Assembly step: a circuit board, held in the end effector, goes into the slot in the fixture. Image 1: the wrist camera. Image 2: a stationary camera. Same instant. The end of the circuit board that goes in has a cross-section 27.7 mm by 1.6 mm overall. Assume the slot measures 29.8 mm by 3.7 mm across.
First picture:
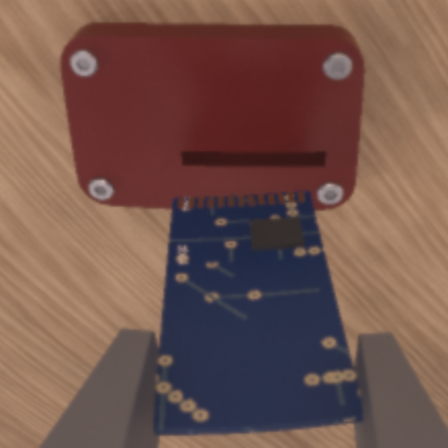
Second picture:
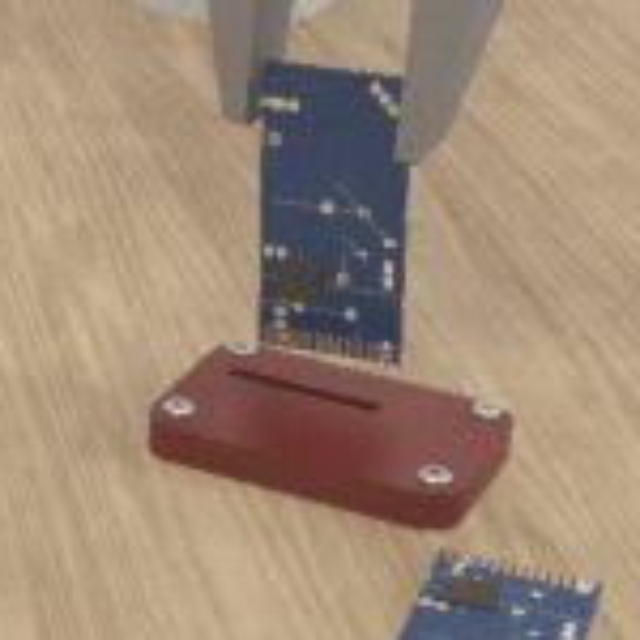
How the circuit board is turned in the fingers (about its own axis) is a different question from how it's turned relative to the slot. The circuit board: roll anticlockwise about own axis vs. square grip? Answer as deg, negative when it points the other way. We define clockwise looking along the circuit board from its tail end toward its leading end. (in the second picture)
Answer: 1

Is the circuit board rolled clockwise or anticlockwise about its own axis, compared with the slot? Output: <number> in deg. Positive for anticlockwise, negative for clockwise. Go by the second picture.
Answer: 2

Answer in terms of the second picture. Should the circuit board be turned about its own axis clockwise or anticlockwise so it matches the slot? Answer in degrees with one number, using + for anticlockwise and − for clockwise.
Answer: -2

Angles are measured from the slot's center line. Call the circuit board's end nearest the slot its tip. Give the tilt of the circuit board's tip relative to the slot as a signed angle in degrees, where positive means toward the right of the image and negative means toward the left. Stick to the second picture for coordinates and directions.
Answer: +4°

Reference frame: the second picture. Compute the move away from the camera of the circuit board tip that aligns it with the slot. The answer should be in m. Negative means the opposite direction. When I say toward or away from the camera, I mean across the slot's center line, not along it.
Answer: -0.004

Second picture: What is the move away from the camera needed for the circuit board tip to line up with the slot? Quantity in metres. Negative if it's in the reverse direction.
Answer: -0.004
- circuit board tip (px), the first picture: (241, 197)
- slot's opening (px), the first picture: (253, 159)
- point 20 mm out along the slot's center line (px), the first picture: (252, 220)
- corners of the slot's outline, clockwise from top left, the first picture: (181, 150), (326, 151), (325, 166), (182, 165)
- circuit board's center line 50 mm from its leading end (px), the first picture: (256, 395)
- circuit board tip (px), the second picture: (329, 352)
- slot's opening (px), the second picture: (303, 389)
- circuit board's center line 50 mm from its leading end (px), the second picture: (336, 101)
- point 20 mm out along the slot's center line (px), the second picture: (313, 292)
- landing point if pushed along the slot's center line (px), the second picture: (326, 381)
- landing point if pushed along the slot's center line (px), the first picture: (242, 180)

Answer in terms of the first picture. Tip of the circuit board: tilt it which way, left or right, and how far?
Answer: 4° to the right

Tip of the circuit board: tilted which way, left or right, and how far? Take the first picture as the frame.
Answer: 4° to the left
